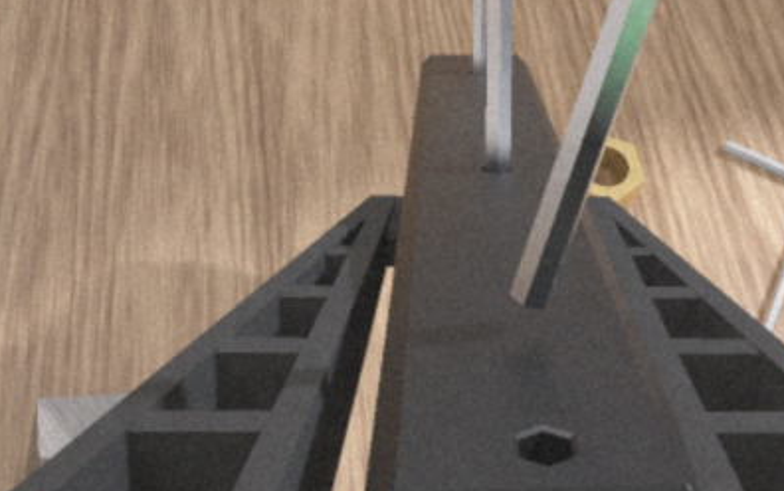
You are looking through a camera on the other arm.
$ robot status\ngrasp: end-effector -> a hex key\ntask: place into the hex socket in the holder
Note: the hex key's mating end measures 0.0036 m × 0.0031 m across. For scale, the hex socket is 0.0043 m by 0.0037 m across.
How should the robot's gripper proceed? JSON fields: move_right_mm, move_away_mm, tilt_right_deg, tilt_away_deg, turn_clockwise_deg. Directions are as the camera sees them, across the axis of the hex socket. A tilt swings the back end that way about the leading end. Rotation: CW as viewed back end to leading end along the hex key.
{"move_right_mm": 1.6, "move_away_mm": -16.8, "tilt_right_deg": -17, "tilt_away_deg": 2, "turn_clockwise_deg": -22}
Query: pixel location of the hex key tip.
[528, 299]
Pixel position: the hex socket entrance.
[545, 444]
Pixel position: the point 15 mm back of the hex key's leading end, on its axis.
[586, 139]
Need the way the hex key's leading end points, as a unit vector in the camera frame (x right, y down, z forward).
[-0.29, 0.88, 0.36]
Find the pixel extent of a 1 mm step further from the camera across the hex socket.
8.6
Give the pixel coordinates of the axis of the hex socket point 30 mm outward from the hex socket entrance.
[559, 0]
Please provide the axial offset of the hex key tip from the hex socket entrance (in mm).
2.8
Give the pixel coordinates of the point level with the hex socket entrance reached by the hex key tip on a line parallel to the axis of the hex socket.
[527, 329]
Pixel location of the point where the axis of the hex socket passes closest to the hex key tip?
[546, 409]
